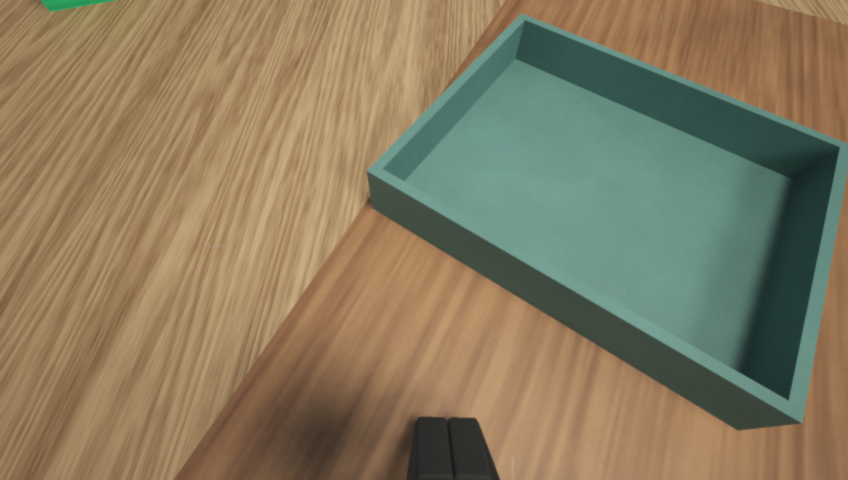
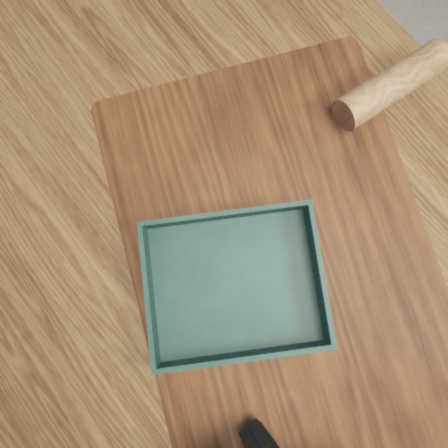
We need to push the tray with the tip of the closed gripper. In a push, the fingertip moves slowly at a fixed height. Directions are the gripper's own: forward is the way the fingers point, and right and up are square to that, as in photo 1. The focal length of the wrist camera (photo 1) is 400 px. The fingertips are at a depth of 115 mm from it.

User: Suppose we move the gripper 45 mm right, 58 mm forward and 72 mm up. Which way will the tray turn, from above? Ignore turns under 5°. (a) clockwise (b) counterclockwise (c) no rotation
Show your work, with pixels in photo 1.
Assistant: The push goes from (446, 439) to (553, 185).
In photo 1, it goes mostly up.
The center of mass is at (601, 185).
The push's line passes left of the center of mass.
Pushing up, left of the center of mass, turns it clockwise.
Answer: a

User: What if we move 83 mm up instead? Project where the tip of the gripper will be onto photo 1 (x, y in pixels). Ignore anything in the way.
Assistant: (459, 141)

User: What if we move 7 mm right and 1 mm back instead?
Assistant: (471, 441)

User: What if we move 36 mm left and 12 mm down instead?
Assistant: (320, 474)
